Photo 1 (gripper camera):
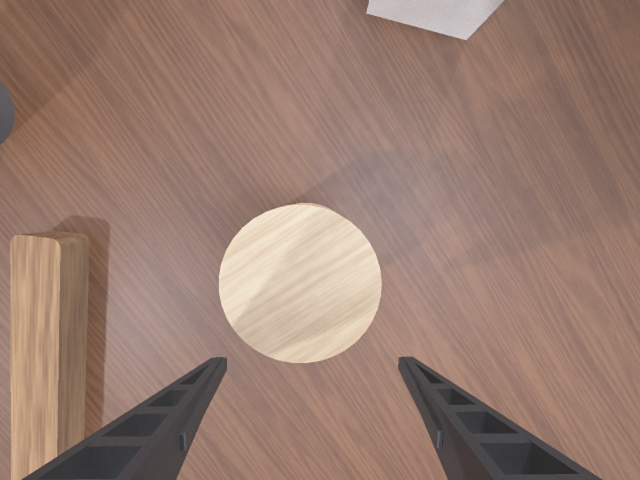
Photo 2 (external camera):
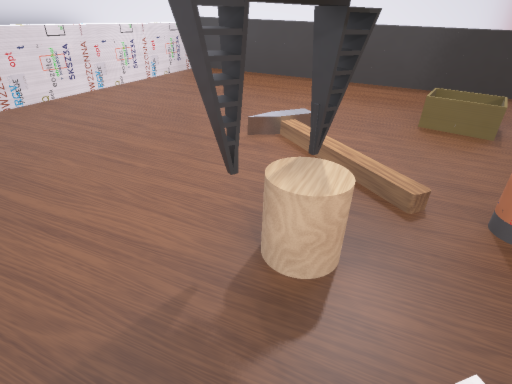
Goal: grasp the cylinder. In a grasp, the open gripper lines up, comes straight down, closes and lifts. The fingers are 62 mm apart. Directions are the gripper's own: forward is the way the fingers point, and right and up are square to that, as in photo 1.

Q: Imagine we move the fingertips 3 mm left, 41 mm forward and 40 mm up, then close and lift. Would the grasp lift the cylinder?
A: Yes
